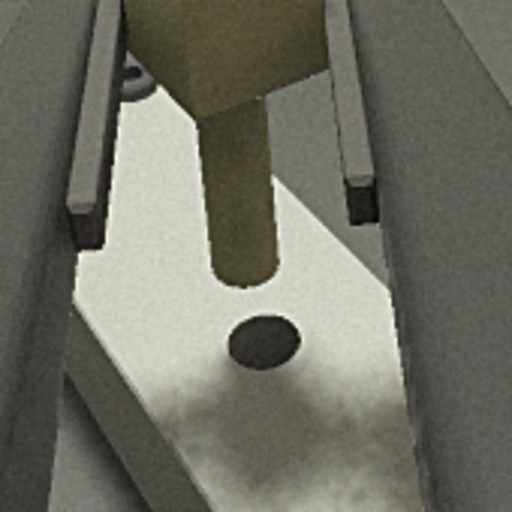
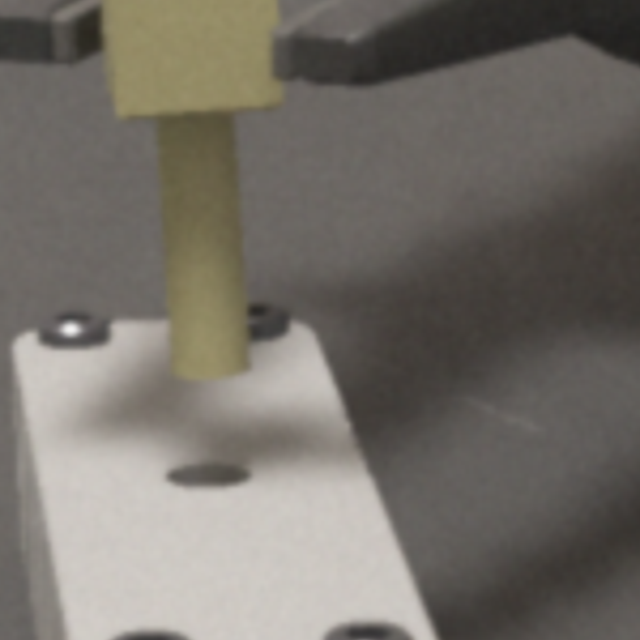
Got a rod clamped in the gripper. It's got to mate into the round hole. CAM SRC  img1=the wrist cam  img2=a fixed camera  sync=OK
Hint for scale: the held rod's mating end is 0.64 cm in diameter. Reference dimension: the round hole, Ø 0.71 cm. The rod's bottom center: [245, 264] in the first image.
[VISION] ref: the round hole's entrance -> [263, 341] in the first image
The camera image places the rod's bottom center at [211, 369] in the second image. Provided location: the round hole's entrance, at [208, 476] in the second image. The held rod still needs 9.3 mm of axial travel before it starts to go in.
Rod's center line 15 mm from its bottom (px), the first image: [232, 132]
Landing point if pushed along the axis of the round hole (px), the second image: [214, 478]
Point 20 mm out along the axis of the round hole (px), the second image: [201, 239]
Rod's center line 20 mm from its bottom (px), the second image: [195, 128]
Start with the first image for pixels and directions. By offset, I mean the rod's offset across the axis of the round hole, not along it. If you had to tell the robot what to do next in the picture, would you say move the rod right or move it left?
I'd say move it right.
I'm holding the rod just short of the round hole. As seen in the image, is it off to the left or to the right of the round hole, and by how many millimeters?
To the left, 0.7 mm
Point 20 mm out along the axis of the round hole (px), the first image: [239, 174]
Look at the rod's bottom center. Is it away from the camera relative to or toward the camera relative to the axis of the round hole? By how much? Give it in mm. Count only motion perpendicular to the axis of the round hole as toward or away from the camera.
Away, 0.5 mm
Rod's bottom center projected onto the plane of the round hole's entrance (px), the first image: [256, 338]
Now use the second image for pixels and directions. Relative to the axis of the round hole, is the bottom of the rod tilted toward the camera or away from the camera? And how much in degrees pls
Toward, 1 deg
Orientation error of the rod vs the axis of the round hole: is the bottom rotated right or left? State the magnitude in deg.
Right, 2 deg
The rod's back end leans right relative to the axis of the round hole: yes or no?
No
